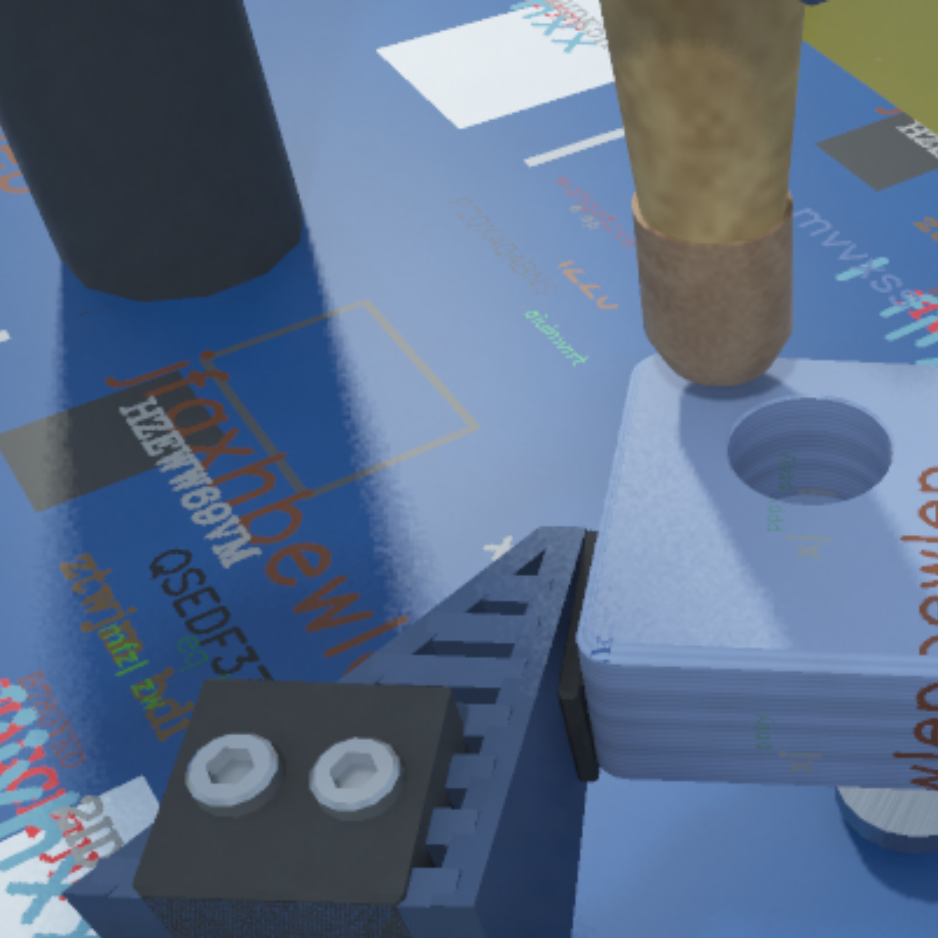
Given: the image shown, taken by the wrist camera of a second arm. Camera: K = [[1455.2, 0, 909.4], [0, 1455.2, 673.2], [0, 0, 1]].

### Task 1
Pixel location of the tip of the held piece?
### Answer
(720, 352)
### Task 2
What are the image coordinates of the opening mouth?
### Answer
(810, 447)
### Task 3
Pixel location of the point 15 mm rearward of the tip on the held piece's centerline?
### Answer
(713, 205)
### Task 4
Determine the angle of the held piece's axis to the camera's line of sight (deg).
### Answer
54
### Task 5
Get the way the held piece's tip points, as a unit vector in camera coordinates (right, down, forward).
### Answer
[-0.06, 0.66, 0.75]
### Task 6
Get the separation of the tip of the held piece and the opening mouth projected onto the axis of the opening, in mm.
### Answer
2.8
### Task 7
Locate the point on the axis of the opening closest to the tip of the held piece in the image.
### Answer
(810, 422)
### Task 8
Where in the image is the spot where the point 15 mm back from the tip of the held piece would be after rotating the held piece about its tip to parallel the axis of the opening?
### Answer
(713, 205)
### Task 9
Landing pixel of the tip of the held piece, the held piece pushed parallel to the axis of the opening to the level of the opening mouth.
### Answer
(721, 376)
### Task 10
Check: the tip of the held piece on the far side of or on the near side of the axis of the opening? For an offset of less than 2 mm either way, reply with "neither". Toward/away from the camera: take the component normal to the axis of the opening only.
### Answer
Far side
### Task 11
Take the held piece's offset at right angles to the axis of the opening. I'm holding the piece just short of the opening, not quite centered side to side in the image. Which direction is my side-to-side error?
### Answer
Leftward.
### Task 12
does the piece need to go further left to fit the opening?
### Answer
no
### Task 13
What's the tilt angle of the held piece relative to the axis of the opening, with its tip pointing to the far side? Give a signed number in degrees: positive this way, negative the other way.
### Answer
0
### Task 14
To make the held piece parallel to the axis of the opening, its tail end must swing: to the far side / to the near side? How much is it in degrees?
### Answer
0 degrees
